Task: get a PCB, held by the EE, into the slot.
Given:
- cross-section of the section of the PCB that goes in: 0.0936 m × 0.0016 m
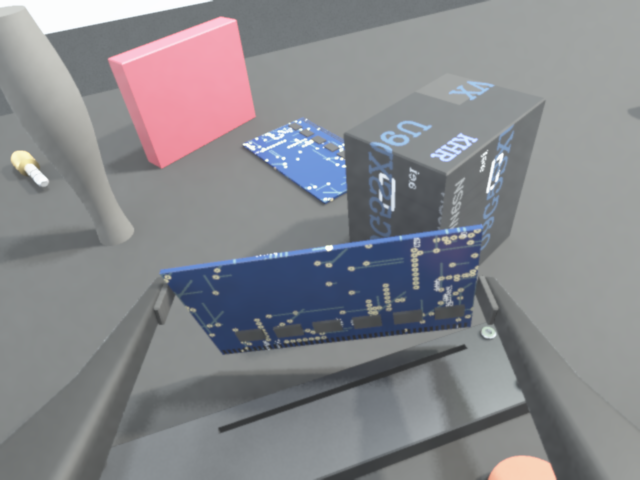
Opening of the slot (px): (348, 386)
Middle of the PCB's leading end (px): (342, 339)
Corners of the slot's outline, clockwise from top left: (222, 426), (460, 345), (463, 350), (223, 432)
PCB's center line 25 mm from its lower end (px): (330, 304)
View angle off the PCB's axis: 29°
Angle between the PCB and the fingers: 78°
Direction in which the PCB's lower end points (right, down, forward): [0.19, 0.64, 0.74]
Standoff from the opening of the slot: 6.3 mm
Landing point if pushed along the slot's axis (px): (343, 349)
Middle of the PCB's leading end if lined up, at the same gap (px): (347, 377)
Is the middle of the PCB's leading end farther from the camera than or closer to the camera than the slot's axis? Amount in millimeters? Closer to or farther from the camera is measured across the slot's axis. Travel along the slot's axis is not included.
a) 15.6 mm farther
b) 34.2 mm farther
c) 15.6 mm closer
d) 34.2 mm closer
a
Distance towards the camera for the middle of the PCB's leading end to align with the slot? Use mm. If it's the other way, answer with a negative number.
15.6
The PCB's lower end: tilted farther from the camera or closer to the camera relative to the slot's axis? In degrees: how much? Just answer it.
7° farther
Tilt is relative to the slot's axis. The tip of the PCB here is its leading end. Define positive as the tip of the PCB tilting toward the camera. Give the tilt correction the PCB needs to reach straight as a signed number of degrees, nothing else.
7
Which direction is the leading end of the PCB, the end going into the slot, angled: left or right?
right
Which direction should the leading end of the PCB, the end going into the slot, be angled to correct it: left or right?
left
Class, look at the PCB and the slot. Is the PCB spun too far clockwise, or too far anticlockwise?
clockwise
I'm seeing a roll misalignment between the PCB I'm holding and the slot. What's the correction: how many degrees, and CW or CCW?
17° CCW
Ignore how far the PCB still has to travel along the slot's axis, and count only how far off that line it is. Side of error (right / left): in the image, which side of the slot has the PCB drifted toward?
Left
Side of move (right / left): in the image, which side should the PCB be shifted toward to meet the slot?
Right
